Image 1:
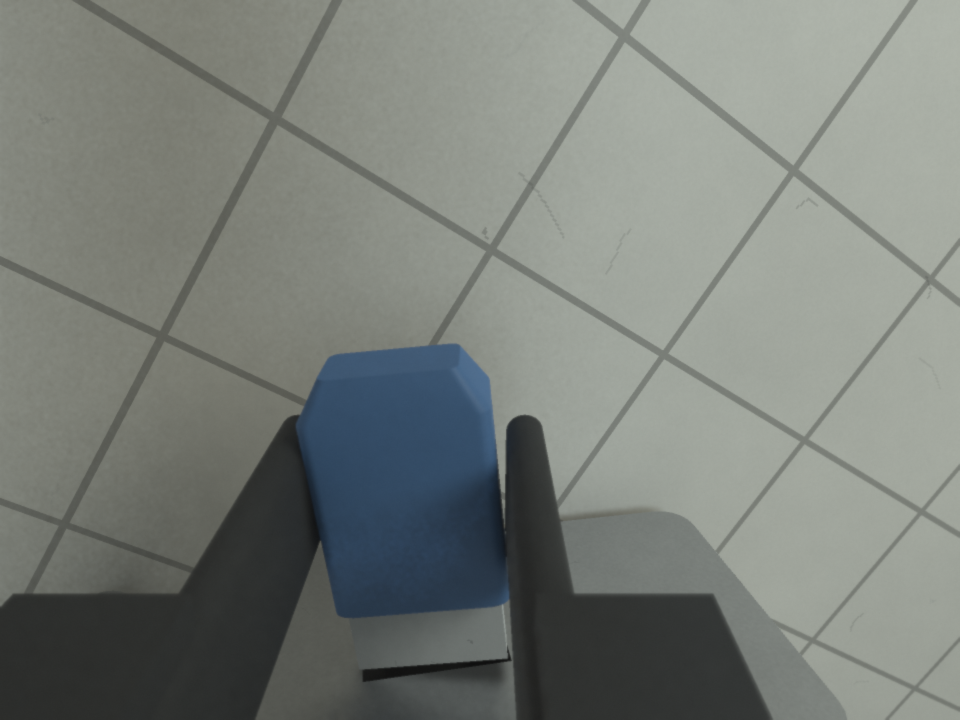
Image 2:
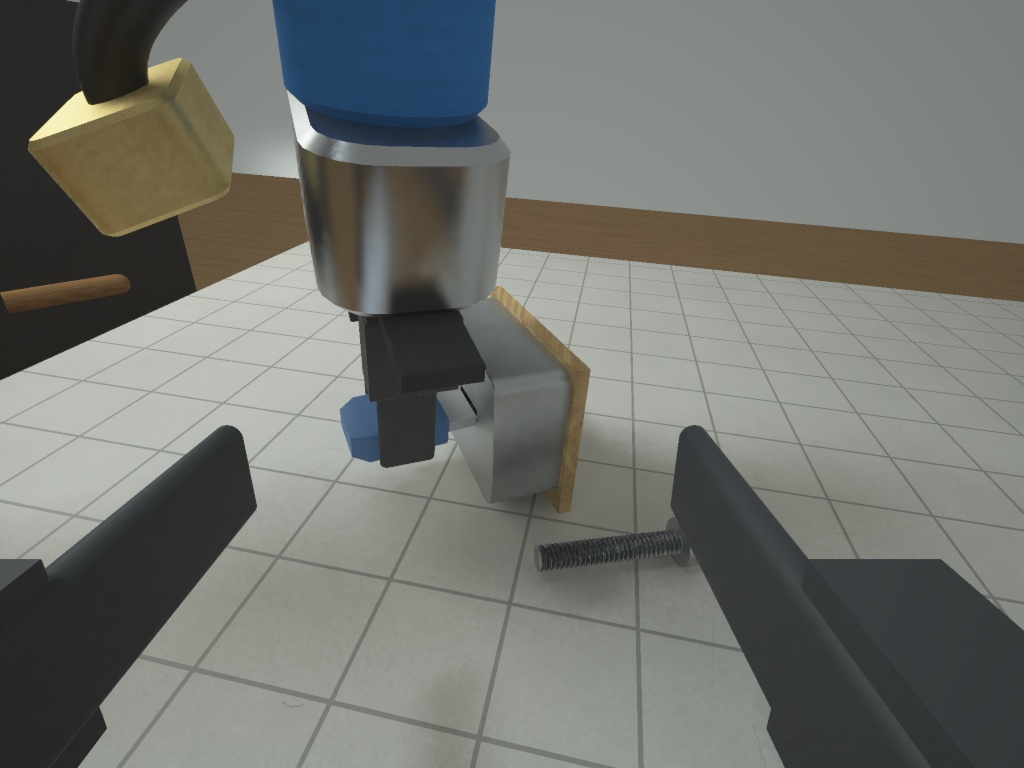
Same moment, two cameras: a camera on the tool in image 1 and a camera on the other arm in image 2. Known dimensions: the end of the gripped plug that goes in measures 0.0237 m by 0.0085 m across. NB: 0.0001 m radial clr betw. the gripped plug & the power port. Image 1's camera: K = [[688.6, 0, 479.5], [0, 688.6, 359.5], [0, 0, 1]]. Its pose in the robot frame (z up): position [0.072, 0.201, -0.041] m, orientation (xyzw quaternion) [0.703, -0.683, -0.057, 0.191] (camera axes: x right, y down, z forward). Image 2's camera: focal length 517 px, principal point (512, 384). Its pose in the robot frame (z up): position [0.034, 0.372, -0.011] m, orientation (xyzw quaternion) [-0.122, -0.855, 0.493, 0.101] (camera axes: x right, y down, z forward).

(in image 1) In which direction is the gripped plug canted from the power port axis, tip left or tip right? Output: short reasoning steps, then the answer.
Tip at (434, 645)
50 mm back along its center line: (391, 364)
If it were straight, that would be at (426, 362)
The difference has a component of 35.4 px left
At about 7.22 px/mm, that's 35.4 / 7.22 = 4.9 mm
Its rear end leans asin(4.9 / 50) = 6° that way, so its tip points right
Answer: Right
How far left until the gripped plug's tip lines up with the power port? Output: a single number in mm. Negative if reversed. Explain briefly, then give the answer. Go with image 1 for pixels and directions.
Tip at (434, 645), power port at (435, 651)
Gap along the axis ≈ 1.3 mm
Pushed straight in, it lands at (435, 651)
Its miss has a component of 0.3 px left
Scale that way ≈ 6.05 px/mm
Offset = 0.3 / 6.05 = 0.0 mm
Answer: 0.0
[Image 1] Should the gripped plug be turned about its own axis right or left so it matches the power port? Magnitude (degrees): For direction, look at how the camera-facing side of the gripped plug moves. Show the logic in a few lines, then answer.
Across its tip, its midline runs from (363, 650) to (506, 639)
Matched to the power port, that would run from (362, 660) to (505, 630)
So it's rolled about 10° left
Answer: Right, 10°
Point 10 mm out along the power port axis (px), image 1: (433, 602)
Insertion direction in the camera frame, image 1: [0.00, 0.94, 0.35]
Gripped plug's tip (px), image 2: (465, 405)
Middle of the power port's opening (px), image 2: (468, 405)
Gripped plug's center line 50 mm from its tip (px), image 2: (347, 432)
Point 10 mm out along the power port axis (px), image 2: (445, 408)
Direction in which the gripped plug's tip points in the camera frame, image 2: [0.89, -0.19, 0.42]
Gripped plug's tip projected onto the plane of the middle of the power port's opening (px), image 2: (468, 405)
